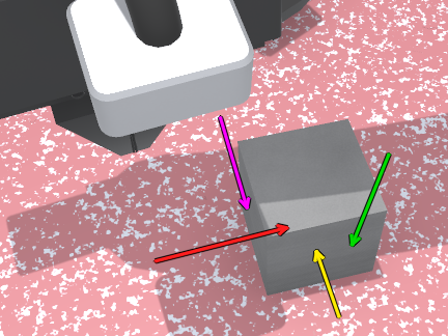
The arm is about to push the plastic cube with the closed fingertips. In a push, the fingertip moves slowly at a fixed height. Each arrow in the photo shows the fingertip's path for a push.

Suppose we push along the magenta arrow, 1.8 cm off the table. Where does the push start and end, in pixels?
From (220, 117) to (246, 207)

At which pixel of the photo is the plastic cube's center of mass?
(307, 208)

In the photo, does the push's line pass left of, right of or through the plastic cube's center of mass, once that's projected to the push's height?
Left of it

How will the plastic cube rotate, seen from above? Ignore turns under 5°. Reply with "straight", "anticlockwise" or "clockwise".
anticlockwise
